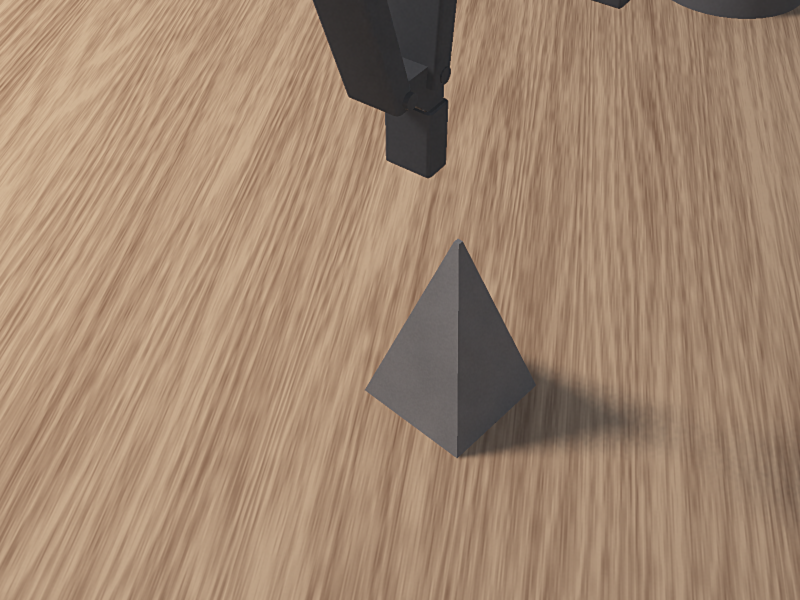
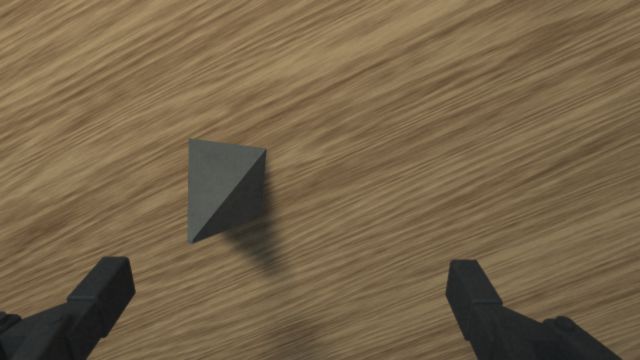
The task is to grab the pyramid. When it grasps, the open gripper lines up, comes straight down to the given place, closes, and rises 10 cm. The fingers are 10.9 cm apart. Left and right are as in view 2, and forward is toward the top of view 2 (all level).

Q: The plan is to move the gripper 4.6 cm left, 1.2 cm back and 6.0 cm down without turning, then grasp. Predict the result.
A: It's held firmly, and lifts cleanly.

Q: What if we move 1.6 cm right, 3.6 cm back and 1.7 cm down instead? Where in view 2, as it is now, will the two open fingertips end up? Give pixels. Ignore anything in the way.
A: (203, 323) and (464, 325)

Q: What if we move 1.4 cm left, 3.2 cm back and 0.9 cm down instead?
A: (121, 329) and (396, 331)

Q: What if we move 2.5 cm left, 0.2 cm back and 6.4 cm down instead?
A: (138, 201) and (358, 202)

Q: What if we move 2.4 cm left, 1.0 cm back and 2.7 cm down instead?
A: (108, 255) and (368, 258)
